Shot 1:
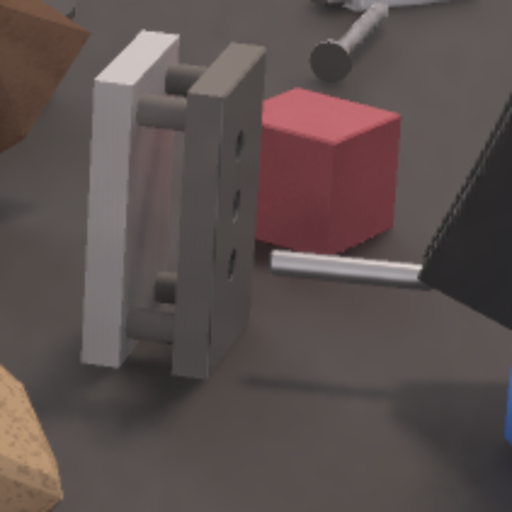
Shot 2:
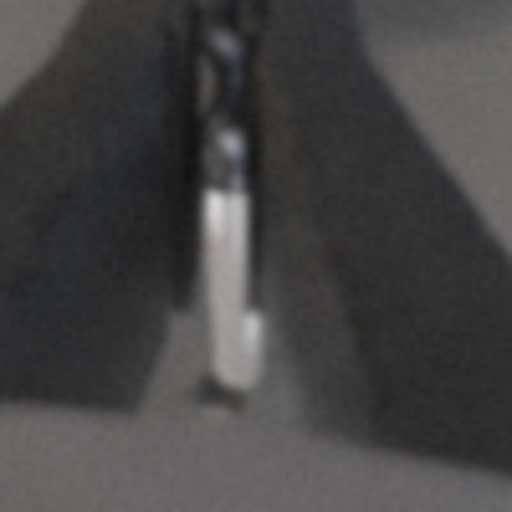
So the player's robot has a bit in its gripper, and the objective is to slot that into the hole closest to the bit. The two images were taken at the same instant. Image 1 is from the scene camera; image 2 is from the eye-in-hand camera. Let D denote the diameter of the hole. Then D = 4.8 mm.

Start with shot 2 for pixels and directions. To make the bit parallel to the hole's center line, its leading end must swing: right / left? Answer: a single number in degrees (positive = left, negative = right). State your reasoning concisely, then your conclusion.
Leading end at (240, 369)
30 mm back along its center line: (227, 131)
If it were straight, that would be at (271, 132)
The difference has a component of 43.9 px left
At about 14.17 px/mm, that's 43.9 / 14.17 = 3.1 mm
Its back end leans asin(3.1 / 30) = 6° that way, so its leading end points right
Final answer: +6
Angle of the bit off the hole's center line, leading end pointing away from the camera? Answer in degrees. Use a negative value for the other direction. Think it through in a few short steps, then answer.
If it were straight, the bit would be seen about 34° from end-on
It's seen about 34° from end-on
Its back end leans 34 - 34 = 0°
Final answer: 0
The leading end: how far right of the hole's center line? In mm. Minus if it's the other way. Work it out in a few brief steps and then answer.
Leading end at (240, 369), hole at (218, 392)
Gap along the axis ≈ 6.3 mm
Pushed straight in, it lands at (234, 410)
Its miss has a component of 18.8 px right
Scale that way ≈ 11.78 px/mm
Offset = 18.8 / 11.78 = 1.6 mm
Final answer: +1.6
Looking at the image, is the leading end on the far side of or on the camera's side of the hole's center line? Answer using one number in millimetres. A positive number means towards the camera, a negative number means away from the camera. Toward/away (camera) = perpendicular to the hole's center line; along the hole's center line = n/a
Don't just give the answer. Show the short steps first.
Shot 2: leading end at (240, 369), hole at (218, 392)
Shot 1: leading end at (270, 262), hole at (232, 264)
Let g be the gap along the axis, d the offset away from shot 2's camera, and s the offset to the right in shot 2
s ≈ 1.6 mm
In shot 2 it looks 2.1 mm out along the axis: 0.55 g + 0.83 d - 0.01 s = 2.1
In shot 1 it looks 5.8 mm out along the axis: 0.98 g + 0.05 d - 0.2 s = 5.8
Solving: g = 6.3 mm, d = -1.6 mm
Final answer: +1.6
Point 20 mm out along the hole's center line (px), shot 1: (357, 281)
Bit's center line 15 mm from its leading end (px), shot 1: (365, 272)
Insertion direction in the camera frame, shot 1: [-0.98, -0.14, 0.14]
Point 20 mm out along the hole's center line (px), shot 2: (234, 251)
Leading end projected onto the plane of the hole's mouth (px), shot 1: (231, 257)
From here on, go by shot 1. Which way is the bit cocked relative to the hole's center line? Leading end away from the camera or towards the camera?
Towards
